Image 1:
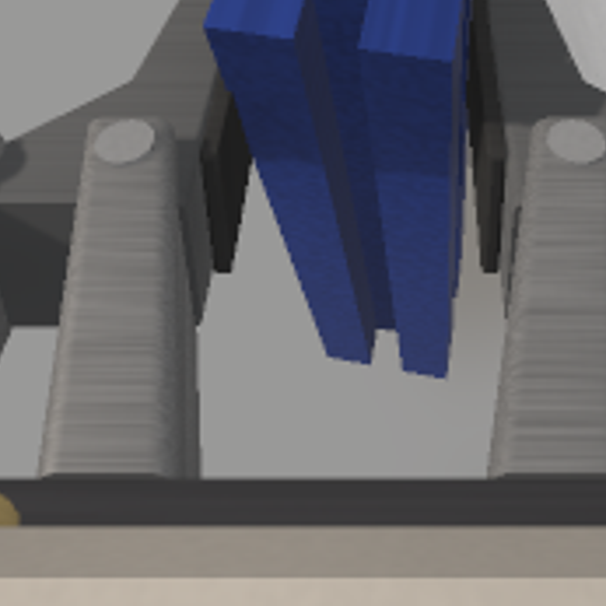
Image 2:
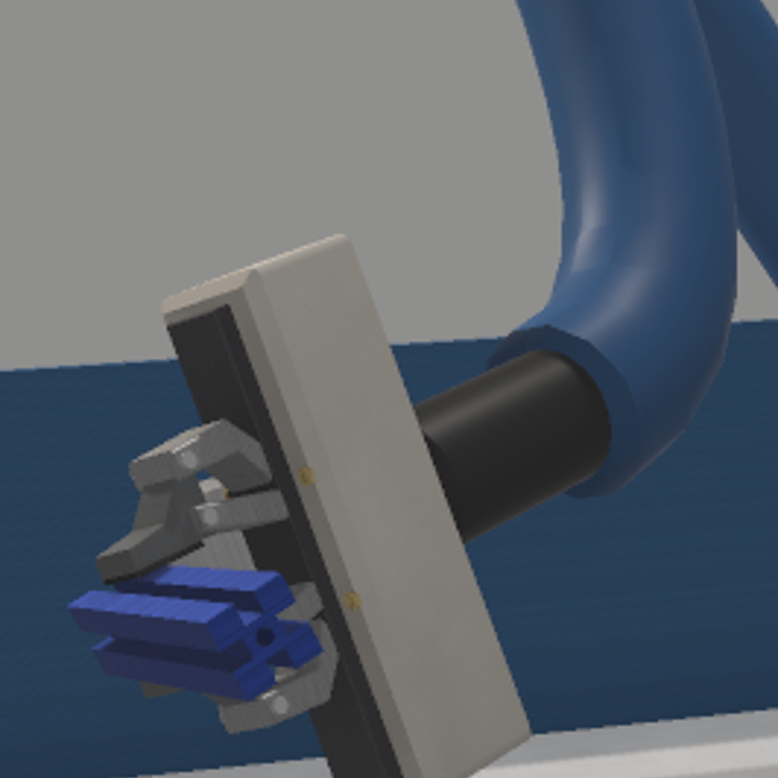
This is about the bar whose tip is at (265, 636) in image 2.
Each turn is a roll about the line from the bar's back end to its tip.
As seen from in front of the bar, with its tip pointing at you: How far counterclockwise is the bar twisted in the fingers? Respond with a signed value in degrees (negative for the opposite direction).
10
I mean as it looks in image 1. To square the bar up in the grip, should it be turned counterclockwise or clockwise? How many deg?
counterclockwise, 10°
